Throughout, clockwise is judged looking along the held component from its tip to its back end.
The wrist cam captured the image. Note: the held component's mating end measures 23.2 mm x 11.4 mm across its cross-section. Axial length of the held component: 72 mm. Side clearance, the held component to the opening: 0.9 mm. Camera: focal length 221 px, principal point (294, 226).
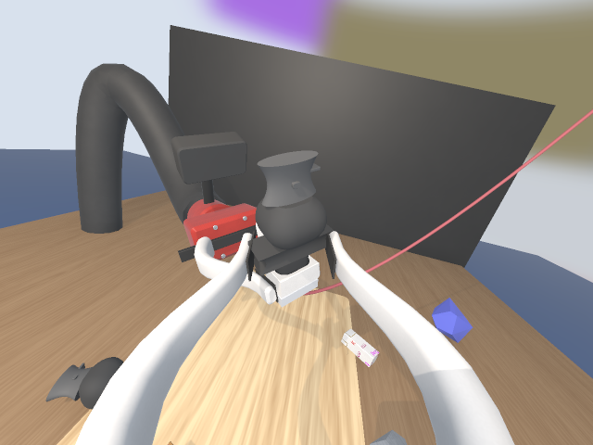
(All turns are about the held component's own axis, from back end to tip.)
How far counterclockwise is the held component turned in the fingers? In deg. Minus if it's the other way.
-29
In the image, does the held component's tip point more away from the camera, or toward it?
away
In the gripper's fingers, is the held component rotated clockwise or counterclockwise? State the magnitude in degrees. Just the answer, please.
29° clockwise
